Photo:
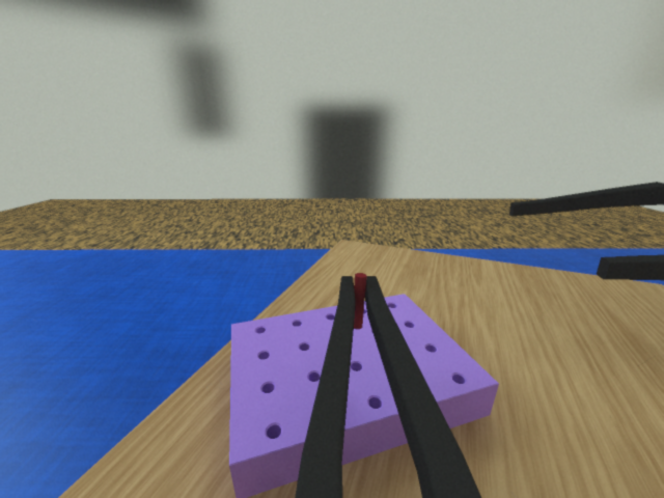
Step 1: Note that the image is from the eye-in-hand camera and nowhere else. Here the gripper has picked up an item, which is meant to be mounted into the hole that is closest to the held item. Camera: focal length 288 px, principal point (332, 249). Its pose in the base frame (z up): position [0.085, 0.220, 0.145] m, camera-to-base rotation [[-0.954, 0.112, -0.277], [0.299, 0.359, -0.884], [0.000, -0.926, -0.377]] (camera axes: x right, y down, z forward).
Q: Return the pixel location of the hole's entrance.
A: (356, 365)

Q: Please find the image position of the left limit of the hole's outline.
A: (350, 365)

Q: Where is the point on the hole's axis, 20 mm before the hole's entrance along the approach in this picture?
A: (357, 336)

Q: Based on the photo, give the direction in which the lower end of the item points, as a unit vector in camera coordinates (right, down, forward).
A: [-0.04, 0.95, 0.30]

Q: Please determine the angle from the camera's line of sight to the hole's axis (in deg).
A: 46°

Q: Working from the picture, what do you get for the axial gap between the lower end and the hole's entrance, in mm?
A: 26.2 mm

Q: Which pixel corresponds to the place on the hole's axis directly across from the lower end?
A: (358, 327)

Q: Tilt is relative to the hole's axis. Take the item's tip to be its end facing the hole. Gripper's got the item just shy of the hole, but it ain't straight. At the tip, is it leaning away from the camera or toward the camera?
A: Toward

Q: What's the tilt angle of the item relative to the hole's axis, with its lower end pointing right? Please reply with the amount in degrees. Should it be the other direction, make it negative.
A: -2

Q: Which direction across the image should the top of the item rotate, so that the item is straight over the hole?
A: Left

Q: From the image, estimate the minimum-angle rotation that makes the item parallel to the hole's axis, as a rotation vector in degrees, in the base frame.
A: [-4, 4, 0]

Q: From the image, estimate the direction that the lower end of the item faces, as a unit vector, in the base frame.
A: [0.06, 0.06, -1.00]
